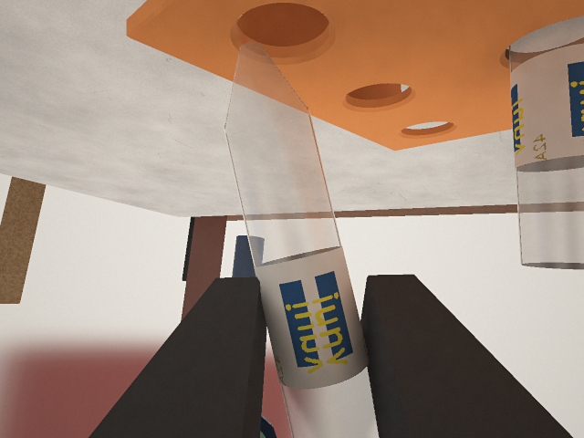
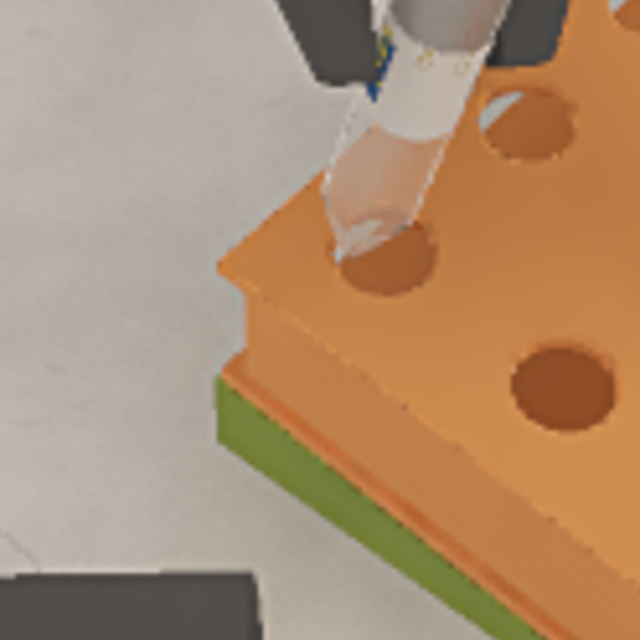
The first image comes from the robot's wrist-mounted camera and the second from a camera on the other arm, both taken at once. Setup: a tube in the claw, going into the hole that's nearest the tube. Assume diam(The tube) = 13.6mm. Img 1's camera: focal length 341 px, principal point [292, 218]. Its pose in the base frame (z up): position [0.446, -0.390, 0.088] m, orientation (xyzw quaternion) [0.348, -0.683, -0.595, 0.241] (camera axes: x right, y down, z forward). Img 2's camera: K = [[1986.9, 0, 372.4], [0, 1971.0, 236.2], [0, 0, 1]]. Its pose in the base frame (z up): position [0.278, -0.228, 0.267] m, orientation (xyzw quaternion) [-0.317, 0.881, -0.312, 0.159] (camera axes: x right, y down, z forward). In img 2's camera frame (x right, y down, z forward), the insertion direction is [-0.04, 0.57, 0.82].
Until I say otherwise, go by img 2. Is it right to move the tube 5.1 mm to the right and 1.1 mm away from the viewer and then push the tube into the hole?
No. Tilt the tube's tail end 11.4° to the left and 3.0° toward the viewer, pivoting on its leading end. Then make that move, and slide it straight in.
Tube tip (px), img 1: [250, 48]
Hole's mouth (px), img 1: [283, 38]
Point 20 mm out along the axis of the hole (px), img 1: [285, 164]
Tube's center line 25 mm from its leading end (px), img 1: [285, 201]
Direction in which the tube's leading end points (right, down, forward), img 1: [-0.22, -0.97, 0.06]
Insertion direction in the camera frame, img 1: [-0.02, -1.00, 0.05]
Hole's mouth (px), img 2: [385, 249]
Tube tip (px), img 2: [349, 247]
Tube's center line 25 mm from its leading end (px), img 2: [393, 139]
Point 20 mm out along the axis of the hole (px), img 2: [392, 167]
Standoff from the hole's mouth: 1.4 mm
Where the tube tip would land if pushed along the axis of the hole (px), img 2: [349, 253]
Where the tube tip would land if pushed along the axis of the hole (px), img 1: [250, 39]
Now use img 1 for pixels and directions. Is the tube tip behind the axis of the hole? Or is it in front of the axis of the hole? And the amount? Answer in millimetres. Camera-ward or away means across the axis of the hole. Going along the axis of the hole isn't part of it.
0.4 mm behind
